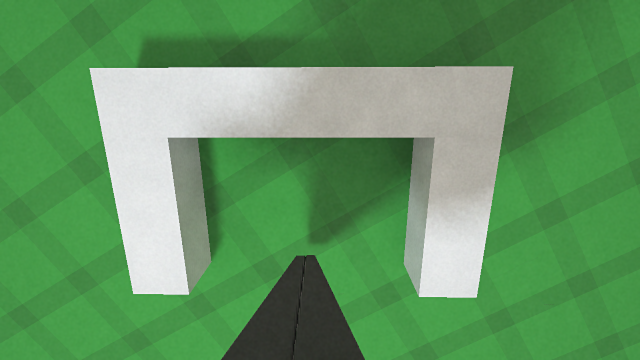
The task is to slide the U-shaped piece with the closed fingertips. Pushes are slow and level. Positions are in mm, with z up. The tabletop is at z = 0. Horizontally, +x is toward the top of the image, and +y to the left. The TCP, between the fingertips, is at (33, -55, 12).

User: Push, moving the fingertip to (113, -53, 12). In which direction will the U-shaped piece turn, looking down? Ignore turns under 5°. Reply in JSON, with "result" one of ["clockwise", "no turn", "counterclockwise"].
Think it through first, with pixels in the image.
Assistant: The push goes from (306, 263) to (299, 46).
In the image, it goes mostly up.
The center of mass is at (303, 156).
The push's line passes through the center of mass.
Pushing up, through the center of mass, slides it with almost no turn.
Answer: {"result": "no turn"}
